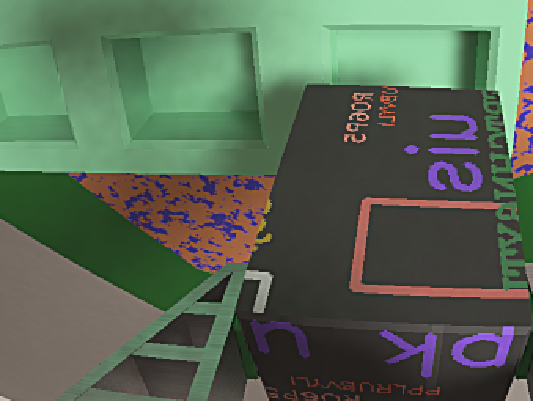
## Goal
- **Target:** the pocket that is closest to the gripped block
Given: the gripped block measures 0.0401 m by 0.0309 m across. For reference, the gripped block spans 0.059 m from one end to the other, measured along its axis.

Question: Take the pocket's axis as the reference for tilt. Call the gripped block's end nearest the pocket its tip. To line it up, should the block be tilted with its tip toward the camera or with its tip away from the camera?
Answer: Tilt it 8.6° with its tip away from the camera.

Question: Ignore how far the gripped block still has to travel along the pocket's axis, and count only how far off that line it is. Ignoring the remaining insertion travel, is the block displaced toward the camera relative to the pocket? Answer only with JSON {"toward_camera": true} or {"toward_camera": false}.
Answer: {"toward_camera": false}

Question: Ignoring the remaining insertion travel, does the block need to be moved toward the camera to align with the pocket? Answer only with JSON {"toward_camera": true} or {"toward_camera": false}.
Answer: {"toward_camera": true}

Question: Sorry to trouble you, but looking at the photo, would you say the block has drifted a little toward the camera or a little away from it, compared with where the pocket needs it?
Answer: away

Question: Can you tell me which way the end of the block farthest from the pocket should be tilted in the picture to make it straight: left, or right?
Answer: Right

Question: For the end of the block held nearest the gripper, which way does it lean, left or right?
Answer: left

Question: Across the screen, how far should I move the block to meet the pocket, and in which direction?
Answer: 2.9 mm to the right
